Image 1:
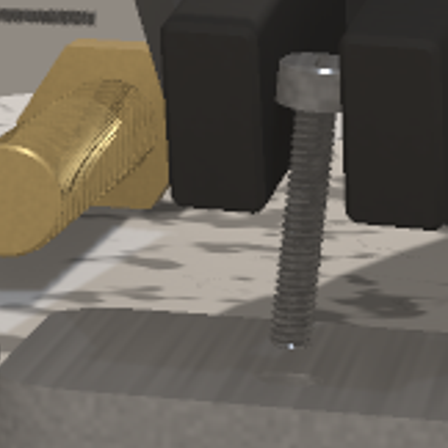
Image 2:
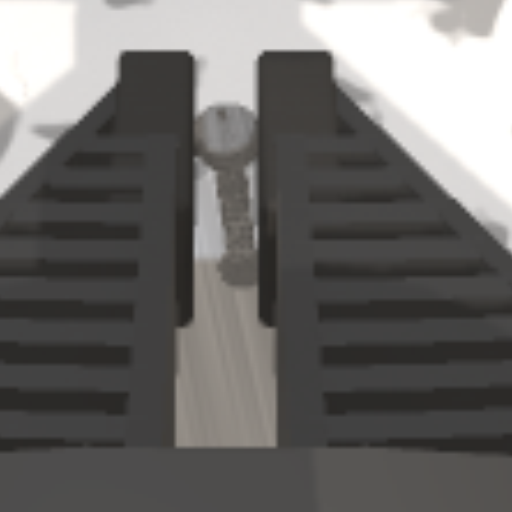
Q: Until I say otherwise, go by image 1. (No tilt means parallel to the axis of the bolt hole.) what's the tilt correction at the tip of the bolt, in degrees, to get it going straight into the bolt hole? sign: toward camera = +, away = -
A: +6°

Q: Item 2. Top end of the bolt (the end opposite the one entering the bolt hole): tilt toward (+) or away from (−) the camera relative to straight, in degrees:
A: 6°

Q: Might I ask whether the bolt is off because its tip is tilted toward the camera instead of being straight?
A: No

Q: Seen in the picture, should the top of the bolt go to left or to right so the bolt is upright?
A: left
